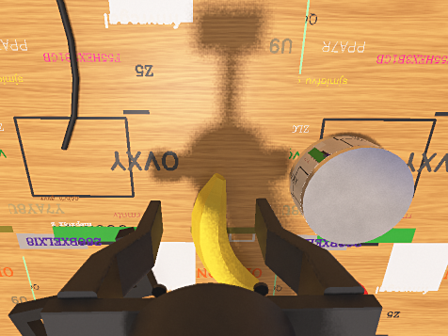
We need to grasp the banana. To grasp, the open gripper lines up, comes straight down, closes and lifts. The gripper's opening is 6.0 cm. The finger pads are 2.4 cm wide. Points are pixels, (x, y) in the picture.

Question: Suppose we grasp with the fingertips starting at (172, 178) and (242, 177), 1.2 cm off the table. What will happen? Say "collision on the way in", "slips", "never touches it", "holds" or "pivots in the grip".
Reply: slips
